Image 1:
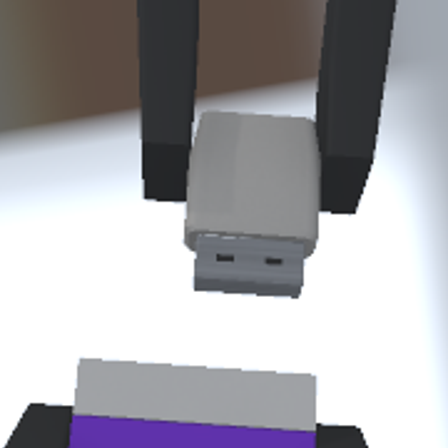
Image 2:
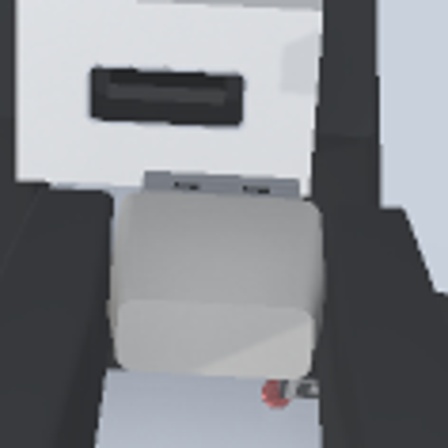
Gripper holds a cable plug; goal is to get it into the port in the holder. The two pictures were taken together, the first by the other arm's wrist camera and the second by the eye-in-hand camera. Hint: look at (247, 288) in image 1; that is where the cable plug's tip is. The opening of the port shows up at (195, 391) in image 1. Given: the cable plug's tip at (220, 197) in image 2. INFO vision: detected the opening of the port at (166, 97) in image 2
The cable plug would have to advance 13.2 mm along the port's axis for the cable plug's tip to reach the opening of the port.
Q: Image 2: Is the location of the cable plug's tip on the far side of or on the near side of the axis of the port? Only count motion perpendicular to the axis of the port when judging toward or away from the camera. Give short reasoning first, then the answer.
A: Image 2: leading end at (220, 197), port at (166, 97)
Image 1: leading end at (247, 288), port at (195, 391)
Let g be the gap along the axis, d the offset away from image 2's camera, and s the offset to the right in image 2
s ≈ 5.8 mm
In image 2 it looks 8.3 mm out along the axis: 0.42 g + 0.91 d - 0.04 s = 8.3
In image 1 it looks 13.6 mm out along the axis: 0.95 g + 0.31 d + 0.01 s = 13.6
Solving: g = 13.2 mm, d = 3.3 mm
Answer: Far side

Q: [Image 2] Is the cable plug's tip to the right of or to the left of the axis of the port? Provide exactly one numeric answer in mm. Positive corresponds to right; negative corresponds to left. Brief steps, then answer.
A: Leading end at (220, 197), port at (166, 97)
Gap along the axis ≈ 13.2 mm
Pushed straight in, it lands at (223, 133)
Its miss has a component of 60.3 px right
Scale that way ≈ 10.42 px/mm
Offset = 60.3 / 10.42 = 5.8 mm
Answer: 5.8

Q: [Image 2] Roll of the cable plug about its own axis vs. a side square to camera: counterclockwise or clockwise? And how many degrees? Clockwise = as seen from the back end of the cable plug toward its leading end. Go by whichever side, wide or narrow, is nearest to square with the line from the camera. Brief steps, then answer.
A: Across its leading end, its midline runs from (143, 193) to (298, 201)
Square to the camera, that would run from (142, 193) to (298, 201)
So it's rolled about 1° clockwise
Answer: 1° clockwise
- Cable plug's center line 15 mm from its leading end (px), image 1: (253, 184)
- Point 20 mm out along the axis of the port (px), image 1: (205, 248)
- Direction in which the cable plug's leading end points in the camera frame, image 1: [-0.07, 0.94, -0.34]
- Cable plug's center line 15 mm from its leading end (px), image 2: (216, 282)
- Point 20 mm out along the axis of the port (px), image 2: (154, 194)
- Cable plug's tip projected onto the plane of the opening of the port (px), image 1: (241, 385)
